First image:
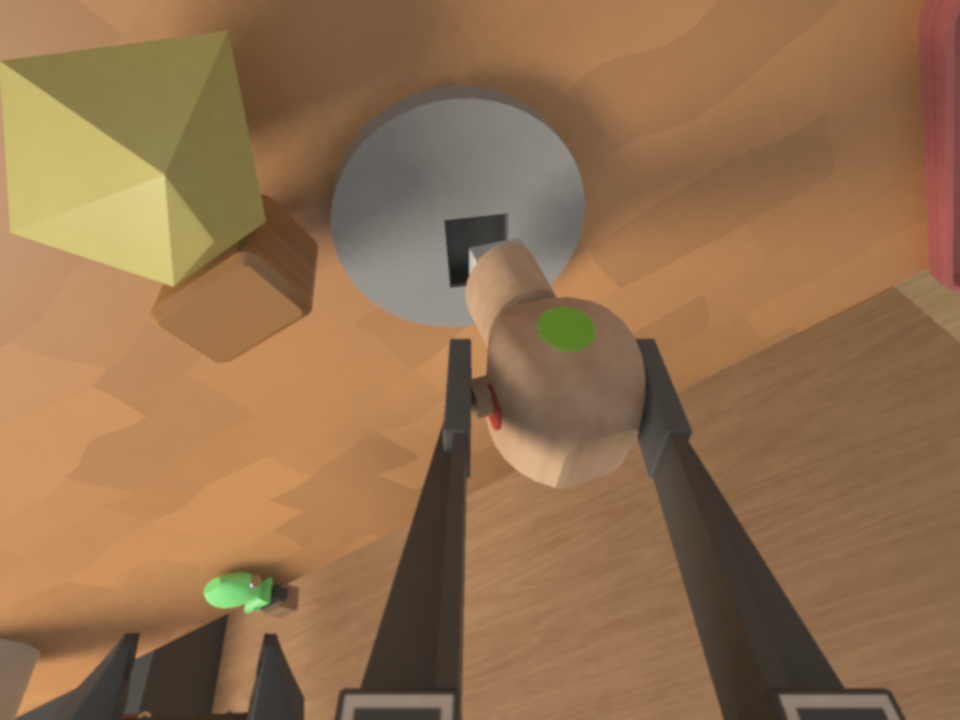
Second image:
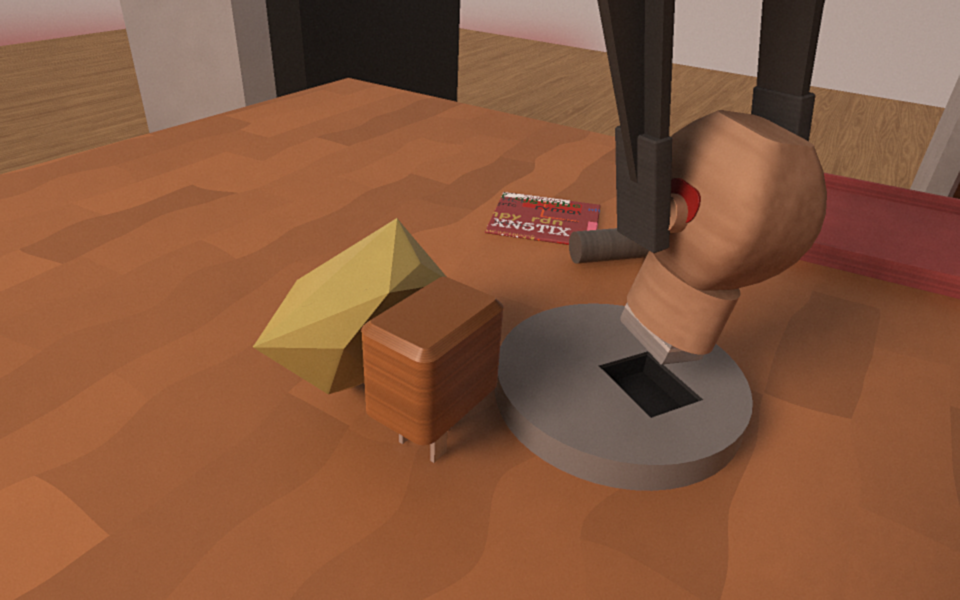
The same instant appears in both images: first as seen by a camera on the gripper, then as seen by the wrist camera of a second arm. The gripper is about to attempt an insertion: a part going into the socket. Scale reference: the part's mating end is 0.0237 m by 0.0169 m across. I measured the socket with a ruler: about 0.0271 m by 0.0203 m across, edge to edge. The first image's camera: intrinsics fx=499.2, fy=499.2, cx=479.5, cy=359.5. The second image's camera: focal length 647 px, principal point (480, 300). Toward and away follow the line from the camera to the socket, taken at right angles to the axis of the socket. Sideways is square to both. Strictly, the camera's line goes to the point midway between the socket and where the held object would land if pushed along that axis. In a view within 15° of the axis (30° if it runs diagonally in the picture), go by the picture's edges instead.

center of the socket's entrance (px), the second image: (649, 382)

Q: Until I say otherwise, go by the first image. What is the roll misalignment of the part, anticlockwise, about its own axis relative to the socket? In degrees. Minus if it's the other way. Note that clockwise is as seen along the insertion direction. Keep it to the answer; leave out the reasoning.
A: -2
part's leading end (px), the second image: (658, 340)

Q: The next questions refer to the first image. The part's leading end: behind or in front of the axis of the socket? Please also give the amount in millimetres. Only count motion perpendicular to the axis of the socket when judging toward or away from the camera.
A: in front, 2 mm

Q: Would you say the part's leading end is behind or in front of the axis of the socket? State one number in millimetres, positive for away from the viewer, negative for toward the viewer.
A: -2
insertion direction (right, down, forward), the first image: [-0.16, -0.72, 0.68]
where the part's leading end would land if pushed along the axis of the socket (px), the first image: (484, 245)

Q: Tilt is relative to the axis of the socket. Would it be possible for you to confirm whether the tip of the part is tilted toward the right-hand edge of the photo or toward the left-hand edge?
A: It is tilted toward the left-hand edge.
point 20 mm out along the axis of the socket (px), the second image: (661, 334)
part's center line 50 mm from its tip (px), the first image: (555, 386)
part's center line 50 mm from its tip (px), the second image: (726, 206)
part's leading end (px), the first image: (492, 270)
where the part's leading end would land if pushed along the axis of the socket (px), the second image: (650, 375)
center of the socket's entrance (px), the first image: (477, 252)
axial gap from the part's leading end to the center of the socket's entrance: 15 mm

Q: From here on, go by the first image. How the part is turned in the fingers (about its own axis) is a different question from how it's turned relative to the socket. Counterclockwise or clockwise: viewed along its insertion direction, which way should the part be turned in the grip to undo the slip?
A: It should be turned counterclockwise in the grip.

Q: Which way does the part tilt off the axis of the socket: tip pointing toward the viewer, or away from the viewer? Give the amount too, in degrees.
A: toward, 7 degrees
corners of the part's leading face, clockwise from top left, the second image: (620, 321), (656, 319), (698, 360), (661, 364)
